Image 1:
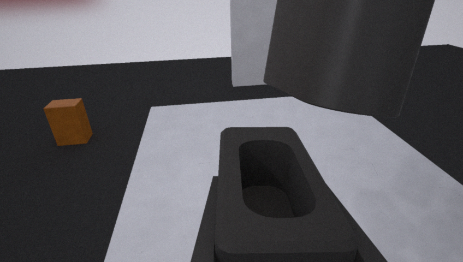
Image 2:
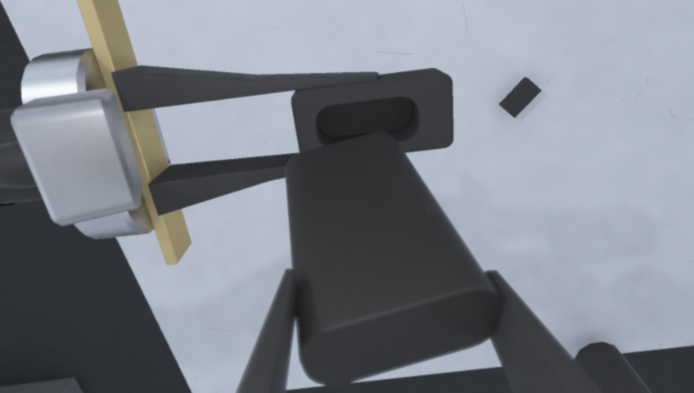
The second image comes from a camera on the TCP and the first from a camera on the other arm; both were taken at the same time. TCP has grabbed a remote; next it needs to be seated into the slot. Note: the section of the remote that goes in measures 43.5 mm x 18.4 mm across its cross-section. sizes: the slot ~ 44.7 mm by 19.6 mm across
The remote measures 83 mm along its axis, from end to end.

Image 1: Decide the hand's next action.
Tilt the remote's back end 6.3° left and 9.1° to the near side, pivoting on its leading end. Twist it 6.2° clockwise, as seen from its back end. Move the remote 10 mm left and 10 mm to the far side. Then slide it straight in.
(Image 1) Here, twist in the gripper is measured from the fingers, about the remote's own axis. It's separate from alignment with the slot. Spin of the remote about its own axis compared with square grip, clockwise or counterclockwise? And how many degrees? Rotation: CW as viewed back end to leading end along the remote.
13.8° counterclockwise
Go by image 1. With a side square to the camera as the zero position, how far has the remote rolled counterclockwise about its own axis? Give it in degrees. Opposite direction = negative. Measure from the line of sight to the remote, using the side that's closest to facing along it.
+25.3
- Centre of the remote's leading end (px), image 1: (315, 94)
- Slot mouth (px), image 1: (271, 169)
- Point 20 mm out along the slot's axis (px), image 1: (275, 109)
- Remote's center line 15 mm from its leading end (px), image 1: (329, 29)
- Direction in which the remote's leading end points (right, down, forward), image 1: [-0.14, 0.95, 0.26]
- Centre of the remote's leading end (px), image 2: (343, 163)
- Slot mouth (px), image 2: (367, 123)
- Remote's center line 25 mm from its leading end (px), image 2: (354, 197)
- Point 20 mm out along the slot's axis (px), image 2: (370, 135)
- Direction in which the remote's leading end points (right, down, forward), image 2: [-0.17, -0.50, 0.85]
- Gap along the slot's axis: 28 mm
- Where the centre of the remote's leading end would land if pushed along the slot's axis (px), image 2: (342, 143)
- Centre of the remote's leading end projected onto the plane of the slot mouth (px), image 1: (303, 191)
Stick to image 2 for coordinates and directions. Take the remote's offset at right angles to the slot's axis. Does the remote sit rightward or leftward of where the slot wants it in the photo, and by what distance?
Leftward, 12 mm
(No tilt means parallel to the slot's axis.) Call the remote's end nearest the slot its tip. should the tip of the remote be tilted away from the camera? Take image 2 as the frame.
yes
